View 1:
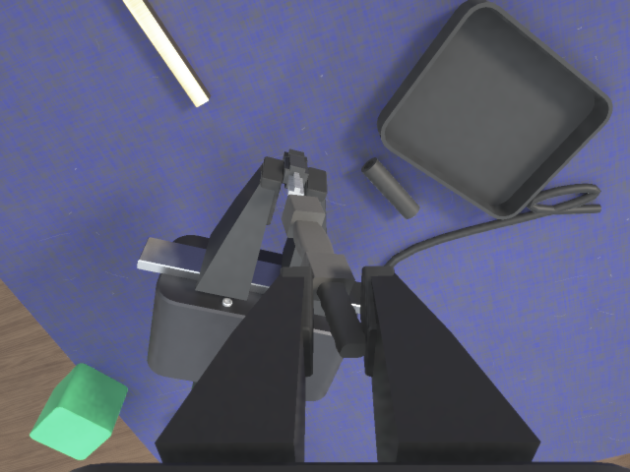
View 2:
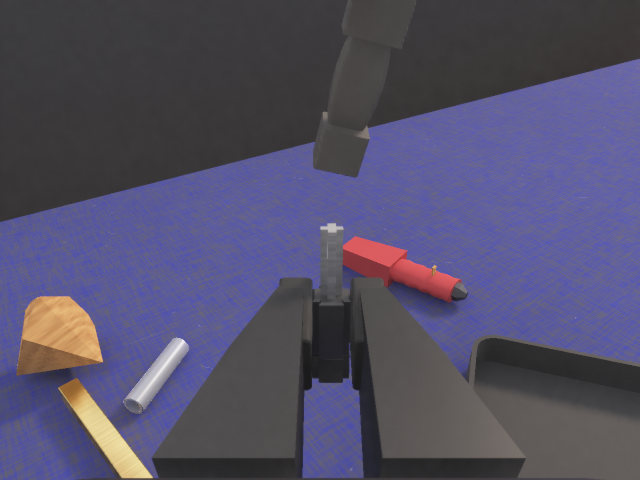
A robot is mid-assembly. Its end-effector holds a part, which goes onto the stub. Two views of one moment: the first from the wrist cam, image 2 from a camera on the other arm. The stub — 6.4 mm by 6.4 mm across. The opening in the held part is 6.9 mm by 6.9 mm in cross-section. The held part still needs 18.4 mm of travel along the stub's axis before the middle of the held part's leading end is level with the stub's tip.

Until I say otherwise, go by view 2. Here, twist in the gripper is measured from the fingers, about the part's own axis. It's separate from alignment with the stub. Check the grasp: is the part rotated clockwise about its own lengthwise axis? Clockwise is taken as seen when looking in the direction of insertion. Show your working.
Across its leading end, its midline runs from [312, 158] to [356, 168]
Square in the fingers, that would run from [313, 161] to [354, 165]
So it's rolled about 17° clockwise
So: Yes

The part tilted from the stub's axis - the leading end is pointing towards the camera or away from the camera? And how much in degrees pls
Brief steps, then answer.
If it were straight, the part would be seen about 74° from end-on
It's seen about 65° from end-on
Its rear end leans 74 - 65 = 9° towards the camera, so its leading end points away from the camera
So: Away, 9°

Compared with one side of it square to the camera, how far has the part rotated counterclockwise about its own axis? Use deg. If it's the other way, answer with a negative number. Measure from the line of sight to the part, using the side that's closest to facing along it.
9

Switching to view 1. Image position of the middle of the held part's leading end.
[299, 208]

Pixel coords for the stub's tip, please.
[296, 195]

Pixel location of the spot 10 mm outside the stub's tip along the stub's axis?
[296, 203]

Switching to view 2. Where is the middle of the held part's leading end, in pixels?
[334, 163]

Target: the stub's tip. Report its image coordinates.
[331, 227]

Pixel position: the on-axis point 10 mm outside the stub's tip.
[332, 194]

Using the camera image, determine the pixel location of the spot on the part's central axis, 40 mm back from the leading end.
[379, 8]

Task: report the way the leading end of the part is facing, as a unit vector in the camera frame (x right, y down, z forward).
[-0.24, 0.80, 0.55]

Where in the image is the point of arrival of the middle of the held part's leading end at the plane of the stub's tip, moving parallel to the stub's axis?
[333, 226]

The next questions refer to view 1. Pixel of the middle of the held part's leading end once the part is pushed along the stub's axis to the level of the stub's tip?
[298, 192]

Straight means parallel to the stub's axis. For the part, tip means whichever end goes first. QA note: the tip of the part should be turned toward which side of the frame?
Right

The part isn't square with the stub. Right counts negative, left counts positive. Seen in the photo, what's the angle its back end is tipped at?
-10°
